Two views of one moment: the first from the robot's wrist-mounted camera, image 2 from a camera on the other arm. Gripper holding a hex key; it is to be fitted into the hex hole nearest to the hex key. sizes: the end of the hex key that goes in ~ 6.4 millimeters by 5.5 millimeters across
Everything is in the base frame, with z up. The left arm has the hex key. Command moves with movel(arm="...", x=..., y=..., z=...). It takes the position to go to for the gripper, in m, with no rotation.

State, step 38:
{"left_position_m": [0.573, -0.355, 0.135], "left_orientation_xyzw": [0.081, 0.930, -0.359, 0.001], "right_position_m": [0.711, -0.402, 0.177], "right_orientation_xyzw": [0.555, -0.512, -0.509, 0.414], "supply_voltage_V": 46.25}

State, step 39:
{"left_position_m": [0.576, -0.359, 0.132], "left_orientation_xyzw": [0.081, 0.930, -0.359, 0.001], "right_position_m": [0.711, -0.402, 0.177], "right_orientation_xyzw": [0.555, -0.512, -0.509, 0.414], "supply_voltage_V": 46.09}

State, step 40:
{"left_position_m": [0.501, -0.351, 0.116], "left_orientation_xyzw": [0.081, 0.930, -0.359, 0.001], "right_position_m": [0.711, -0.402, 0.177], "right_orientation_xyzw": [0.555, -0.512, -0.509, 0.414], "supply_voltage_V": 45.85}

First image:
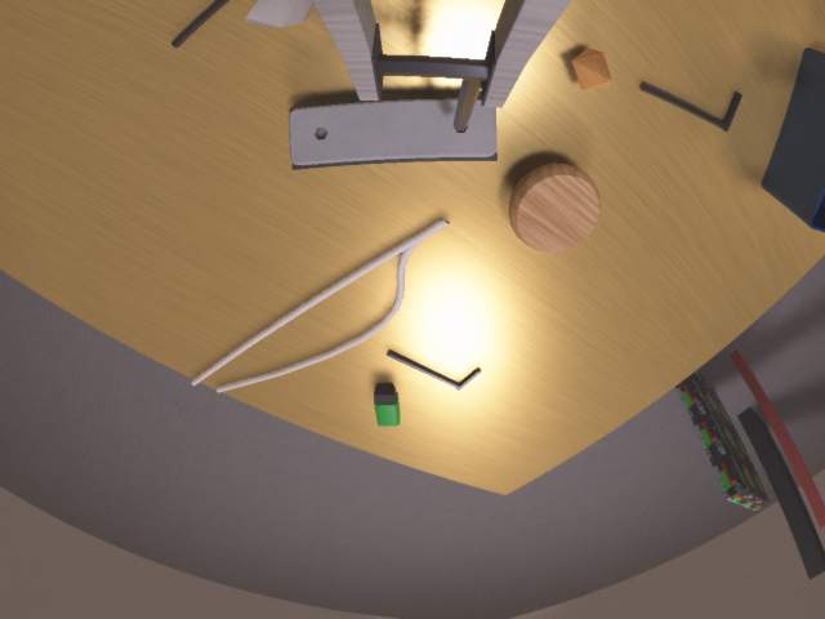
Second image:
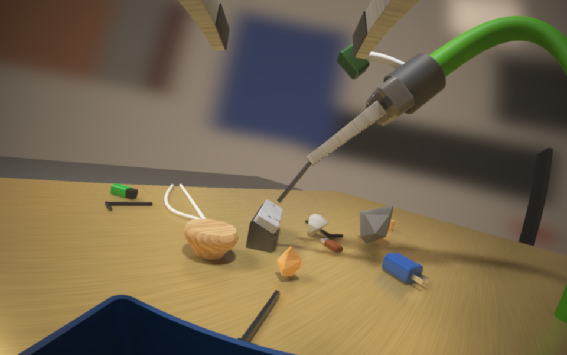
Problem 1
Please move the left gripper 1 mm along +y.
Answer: movel(arm="left", x=0.501, y=-0.350, z=0.116)
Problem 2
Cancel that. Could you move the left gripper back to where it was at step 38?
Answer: movel(arm="left", x=0.573, y=-0.355, z=0.135)
